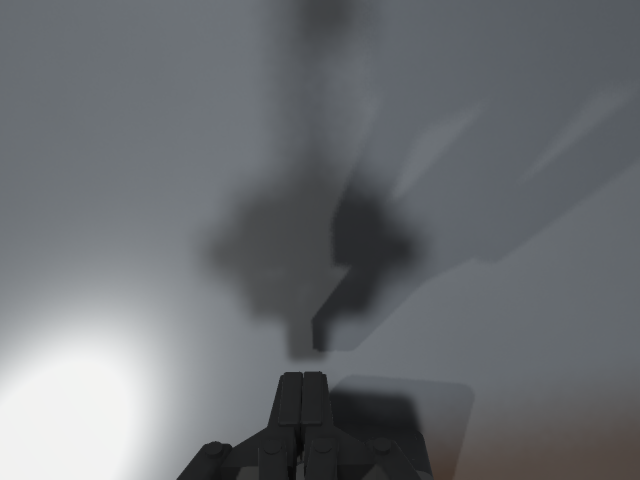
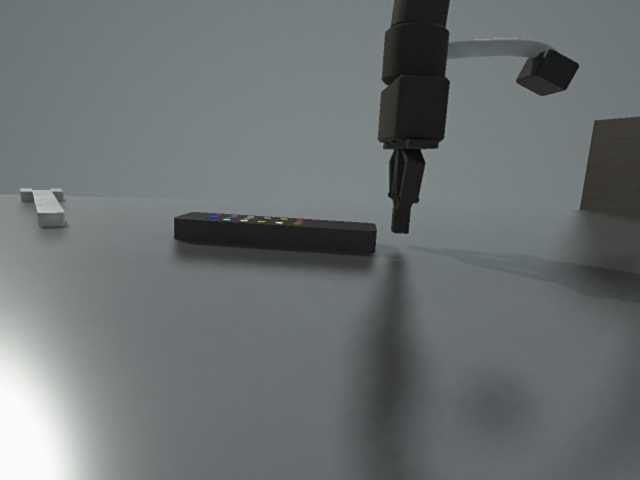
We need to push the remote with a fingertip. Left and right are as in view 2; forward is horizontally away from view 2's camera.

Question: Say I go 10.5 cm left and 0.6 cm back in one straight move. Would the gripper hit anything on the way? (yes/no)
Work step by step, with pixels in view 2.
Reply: Path of the gripper's tip: (399, 232) to (288, 227)
Height above the table: 1.2 cm to 1.2 cm
After 1.8 cm, a finger hits the remote at (374, 224).
Answer: yes
